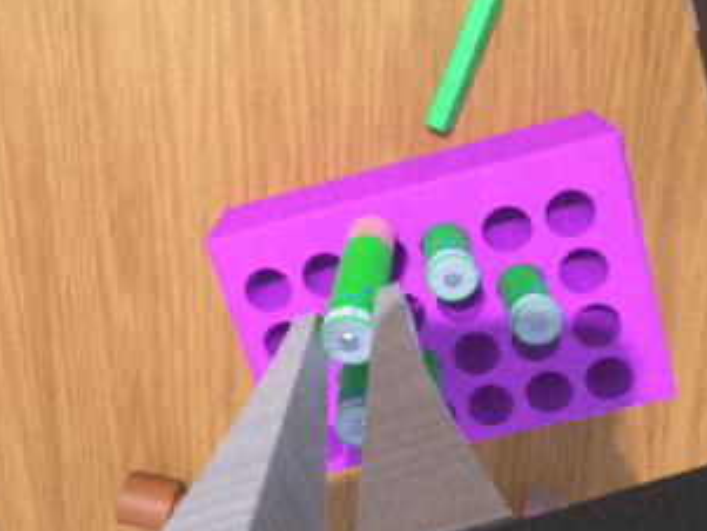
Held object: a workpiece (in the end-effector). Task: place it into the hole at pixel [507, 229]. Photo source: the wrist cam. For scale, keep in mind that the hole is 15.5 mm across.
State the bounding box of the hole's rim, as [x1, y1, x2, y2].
[482, 206, 532, 252]
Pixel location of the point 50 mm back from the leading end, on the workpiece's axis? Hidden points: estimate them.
(349,341)
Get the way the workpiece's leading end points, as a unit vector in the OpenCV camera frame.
[0.14, -0.38, 0.91]
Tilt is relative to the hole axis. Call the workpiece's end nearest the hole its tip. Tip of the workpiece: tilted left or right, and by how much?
Right by 7°
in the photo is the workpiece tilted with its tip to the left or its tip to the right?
right
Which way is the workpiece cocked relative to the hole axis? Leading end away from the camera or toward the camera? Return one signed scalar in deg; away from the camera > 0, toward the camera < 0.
-7
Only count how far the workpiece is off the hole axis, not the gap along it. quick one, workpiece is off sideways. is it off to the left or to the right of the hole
to the left
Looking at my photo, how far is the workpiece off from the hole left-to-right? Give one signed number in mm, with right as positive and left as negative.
-40.6 mm
